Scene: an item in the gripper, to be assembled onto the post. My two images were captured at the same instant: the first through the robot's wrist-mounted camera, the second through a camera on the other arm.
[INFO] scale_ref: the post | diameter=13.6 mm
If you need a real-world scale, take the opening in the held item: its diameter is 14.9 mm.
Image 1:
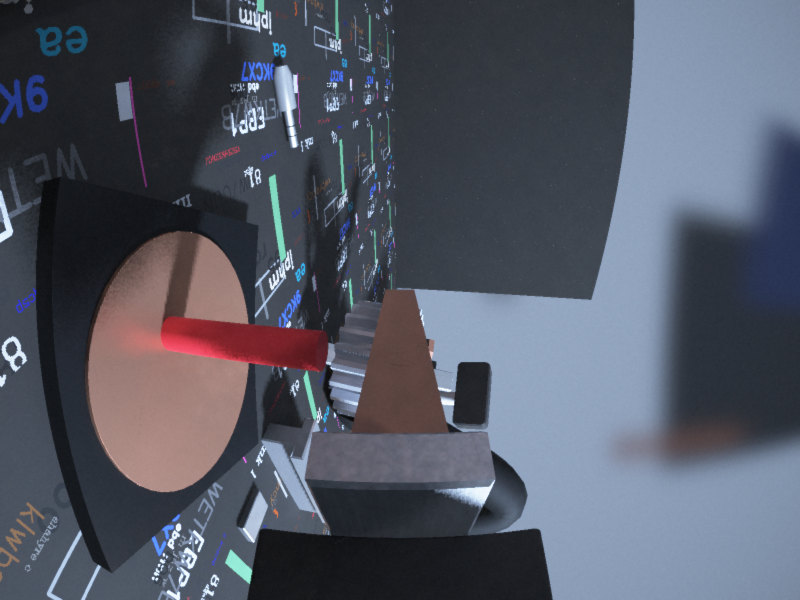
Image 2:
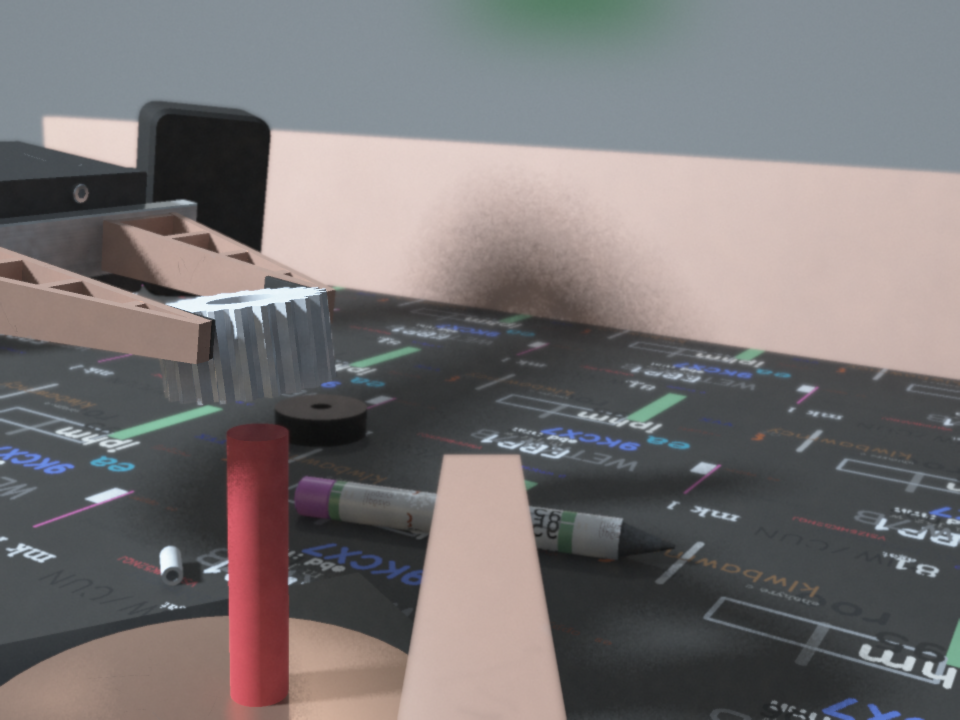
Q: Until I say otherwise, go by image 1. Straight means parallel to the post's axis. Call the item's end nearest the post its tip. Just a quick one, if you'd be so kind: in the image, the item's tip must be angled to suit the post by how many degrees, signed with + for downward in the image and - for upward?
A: +6°

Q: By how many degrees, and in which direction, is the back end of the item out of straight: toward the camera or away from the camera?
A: 5°, toward the camera

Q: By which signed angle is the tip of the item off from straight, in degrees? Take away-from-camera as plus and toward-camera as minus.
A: +5°

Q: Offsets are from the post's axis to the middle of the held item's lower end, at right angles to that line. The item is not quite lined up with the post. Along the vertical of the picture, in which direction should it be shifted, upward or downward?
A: Upward
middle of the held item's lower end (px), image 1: (352, 357)
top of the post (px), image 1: (322, 351)
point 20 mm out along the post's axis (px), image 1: (381, 356)
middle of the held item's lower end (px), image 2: (252, 384)
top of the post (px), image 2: (257, 432)
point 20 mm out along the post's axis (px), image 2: (257, 345)
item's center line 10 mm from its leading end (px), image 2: (246, 340)
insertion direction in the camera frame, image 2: [-0.04, 0.97, 0.24]
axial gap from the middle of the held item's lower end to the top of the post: 10.8 mm
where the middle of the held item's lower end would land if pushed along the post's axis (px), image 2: (252, 431)
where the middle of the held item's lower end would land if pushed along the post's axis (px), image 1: (321, 354)
